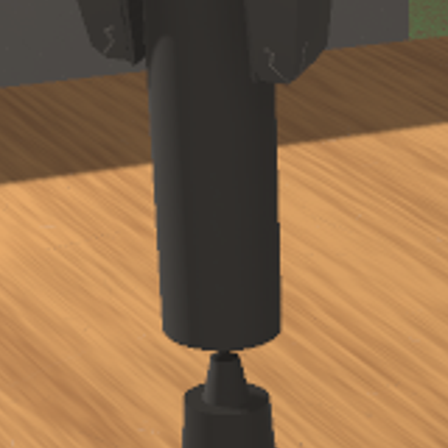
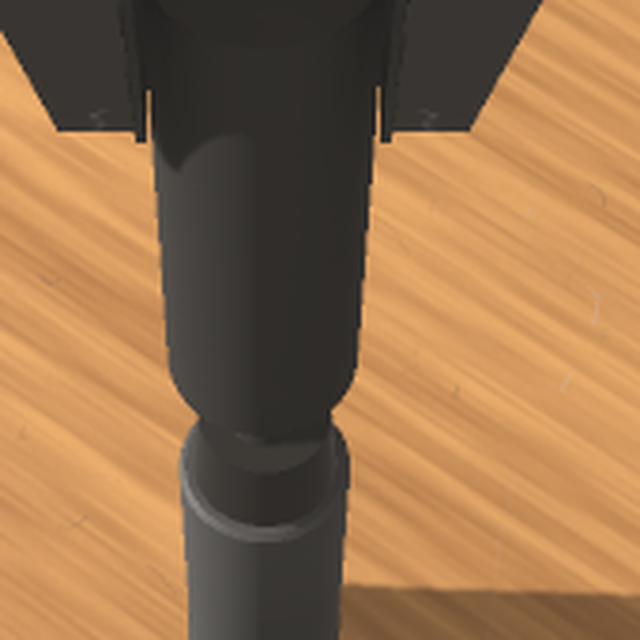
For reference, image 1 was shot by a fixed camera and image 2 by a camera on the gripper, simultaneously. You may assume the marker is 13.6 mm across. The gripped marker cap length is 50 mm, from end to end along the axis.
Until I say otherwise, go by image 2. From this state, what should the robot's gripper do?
It's lined up and straight, so push it straight on.
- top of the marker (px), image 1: (225, 356)
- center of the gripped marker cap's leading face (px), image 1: (222, 329)
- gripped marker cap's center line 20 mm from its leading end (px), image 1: (216, 187)
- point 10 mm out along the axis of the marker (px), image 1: (222, 287)
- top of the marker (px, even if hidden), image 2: (265, 377)
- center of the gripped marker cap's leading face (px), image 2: (262, 354)
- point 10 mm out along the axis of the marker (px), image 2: (265, 315)
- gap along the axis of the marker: 4 mm
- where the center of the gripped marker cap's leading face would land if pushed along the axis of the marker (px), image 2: (262, 378)
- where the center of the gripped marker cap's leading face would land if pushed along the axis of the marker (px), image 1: (223, 356)
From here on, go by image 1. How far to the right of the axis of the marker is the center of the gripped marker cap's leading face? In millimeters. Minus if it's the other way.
0
